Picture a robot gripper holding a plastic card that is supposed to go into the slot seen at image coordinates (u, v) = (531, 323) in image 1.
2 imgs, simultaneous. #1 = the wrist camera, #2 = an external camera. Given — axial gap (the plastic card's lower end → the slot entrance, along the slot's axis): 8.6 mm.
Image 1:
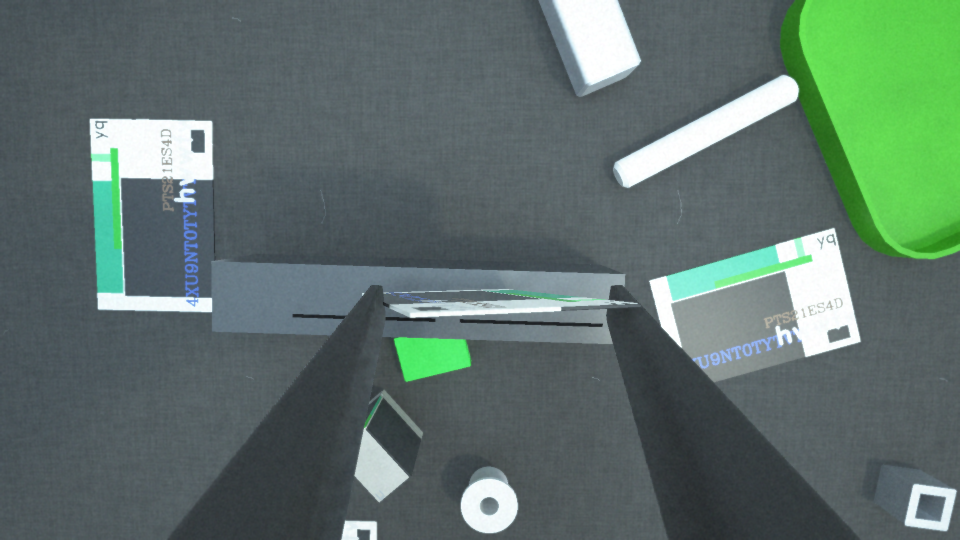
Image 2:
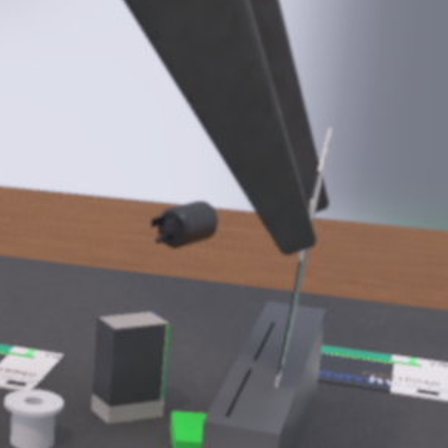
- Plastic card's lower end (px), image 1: (437, 292)
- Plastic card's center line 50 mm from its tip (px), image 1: (480, 300)
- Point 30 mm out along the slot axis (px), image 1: (539, 340)
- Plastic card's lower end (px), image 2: (286, 346)
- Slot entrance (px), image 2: (239, 391)
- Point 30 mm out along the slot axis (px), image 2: (246, 317)
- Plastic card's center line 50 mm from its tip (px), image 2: (305, 244)
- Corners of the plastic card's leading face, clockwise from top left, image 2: (293, 310), (296, 310), (277, 385), (275, 385)
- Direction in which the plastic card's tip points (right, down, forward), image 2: [0.02, 0.81, 0.58]
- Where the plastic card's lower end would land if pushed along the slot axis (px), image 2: (283, 366)
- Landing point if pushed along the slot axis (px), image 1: (438, 289)

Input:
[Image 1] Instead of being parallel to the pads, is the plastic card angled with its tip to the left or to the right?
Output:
Left

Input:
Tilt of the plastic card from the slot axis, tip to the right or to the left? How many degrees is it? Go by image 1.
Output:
Left, 18°

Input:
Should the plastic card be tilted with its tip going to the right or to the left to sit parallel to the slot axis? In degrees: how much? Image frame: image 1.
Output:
Right, 18°

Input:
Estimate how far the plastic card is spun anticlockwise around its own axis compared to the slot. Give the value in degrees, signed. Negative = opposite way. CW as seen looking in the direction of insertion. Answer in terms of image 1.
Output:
2

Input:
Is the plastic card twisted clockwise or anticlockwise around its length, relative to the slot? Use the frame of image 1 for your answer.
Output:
Anticlockwise

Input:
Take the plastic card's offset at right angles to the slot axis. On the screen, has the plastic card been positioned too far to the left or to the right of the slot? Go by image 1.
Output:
It has been positioned too far to the left.

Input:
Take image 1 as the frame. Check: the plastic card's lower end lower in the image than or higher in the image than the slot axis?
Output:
Higher

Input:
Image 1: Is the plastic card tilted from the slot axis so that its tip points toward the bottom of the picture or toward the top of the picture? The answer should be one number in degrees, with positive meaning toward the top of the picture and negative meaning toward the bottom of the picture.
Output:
-5
